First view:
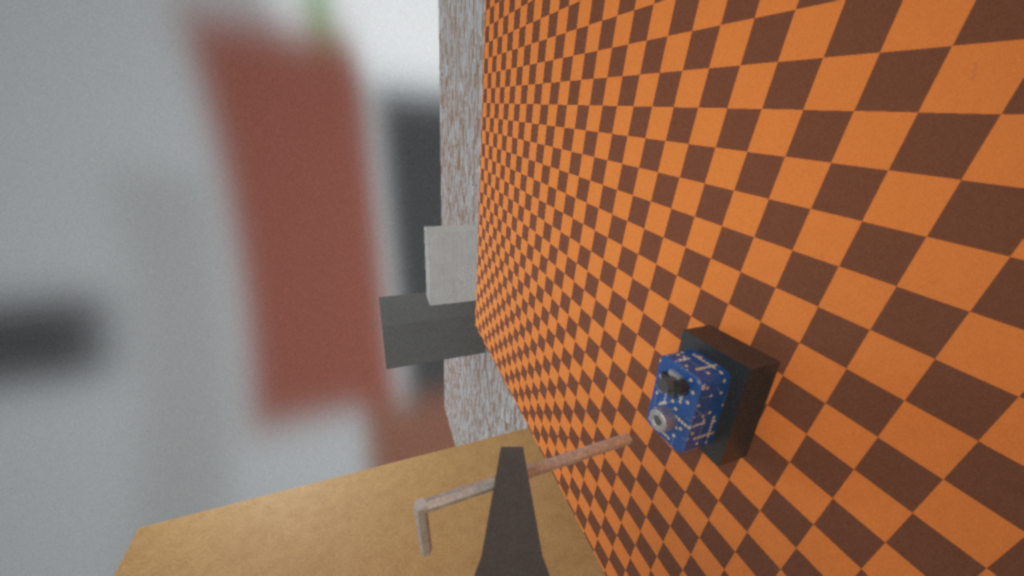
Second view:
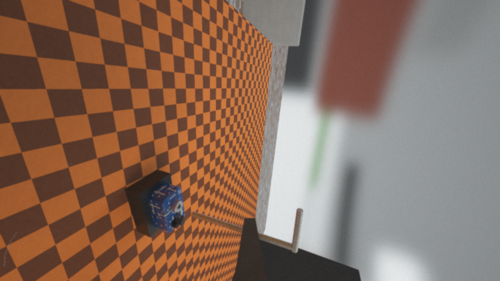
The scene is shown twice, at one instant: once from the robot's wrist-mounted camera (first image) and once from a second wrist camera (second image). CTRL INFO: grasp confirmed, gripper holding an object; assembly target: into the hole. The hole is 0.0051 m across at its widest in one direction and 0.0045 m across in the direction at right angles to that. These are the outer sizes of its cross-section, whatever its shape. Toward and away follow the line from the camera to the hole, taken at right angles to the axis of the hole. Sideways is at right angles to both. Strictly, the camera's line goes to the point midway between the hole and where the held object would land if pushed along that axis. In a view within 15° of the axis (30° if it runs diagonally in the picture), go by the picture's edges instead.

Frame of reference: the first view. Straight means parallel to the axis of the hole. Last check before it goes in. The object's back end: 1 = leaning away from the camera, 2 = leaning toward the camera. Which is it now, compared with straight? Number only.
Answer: 1

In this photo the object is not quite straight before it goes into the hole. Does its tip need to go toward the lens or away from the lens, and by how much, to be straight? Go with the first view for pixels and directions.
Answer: Away from the lens, 2°

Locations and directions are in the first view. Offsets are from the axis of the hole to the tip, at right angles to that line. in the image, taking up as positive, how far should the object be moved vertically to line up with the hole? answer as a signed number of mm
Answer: +3.3 mm

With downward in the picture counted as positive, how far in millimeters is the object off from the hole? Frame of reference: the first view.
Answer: +3.3 mm

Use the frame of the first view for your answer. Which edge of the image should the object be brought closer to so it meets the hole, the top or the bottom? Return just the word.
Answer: top
